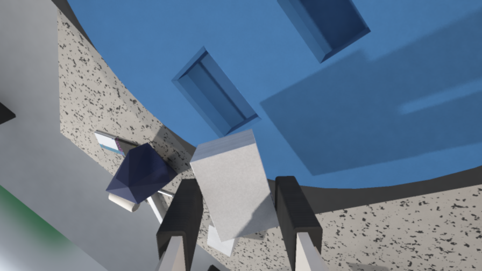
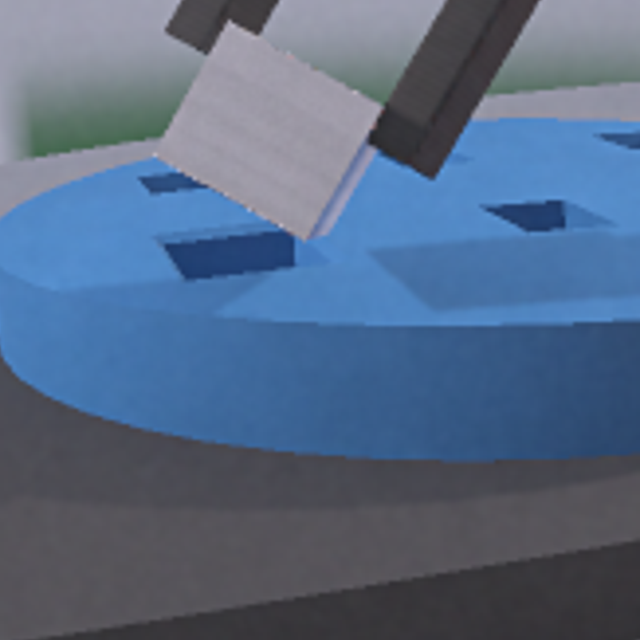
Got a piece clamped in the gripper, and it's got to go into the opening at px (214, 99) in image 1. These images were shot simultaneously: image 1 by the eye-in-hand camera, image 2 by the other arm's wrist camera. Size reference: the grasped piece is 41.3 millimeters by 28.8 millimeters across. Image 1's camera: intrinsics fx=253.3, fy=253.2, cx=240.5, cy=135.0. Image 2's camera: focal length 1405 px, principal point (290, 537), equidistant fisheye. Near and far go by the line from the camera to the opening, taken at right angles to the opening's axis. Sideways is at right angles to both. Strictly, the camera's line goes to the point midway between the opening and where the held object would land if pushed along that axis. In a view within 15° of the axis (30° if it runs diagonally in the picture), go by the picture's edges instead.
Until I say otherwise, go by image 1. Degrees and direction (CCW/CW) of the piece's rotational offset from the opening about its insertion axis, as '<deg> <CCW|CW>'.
22 CW
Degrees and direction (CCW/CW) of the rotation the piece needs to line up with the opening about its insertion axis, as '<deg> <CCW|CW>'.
22 CCW
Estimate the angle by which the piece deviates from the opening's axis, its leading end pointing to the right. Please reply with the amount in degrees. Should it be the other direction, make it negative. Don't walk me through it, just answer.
-8
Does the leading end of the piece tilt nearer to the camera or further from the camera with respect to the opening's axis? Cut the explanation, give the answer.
Further
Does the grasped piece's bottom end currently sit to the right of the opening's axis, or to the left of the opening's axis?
Right
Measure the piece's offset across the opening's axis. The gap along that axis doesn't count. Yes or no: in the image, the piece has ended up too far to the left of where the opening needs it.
No
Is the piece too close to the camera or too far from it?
Too far
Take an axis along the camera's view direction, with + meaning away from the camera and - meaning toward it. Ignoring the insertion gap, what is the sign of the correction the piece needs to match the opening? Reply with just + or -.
-
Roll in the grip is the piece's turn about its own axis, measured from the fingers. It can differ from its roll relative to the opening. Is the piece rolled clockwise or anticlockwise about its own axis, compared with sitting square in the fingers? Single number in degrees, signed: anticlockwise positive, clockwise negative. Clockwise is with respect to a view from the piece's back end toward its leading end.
16
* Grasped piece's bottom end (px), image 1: (236, 172)
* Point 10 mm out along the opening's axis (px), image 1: (204, 108)
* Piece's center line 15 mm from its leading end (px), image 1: (236, 185)
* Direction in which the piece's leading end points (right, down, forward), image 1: [-0.02, -0.27, 0.96]
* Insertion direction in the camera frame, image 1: [0.43, -0.55, 0.72]
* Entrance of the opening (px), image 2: (245, 246)
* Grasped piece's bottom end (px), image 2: (247, 198)
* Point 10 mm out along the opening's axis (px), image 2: (241, 199)
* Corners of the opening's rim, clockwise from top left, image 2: (160, 235), (292, 220), (340, 259), (189, 278)
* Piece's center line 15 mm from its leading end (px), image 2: (288, 124)
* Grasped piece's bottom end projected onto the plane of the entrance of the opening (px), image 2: (254, 291)
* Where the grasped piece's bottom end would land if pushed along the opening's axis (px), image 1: (249, 152)
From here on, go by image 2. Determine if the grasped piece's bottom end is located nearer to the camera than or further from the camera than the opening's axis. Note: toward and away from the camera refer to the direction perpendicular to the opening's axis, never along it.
Nearer
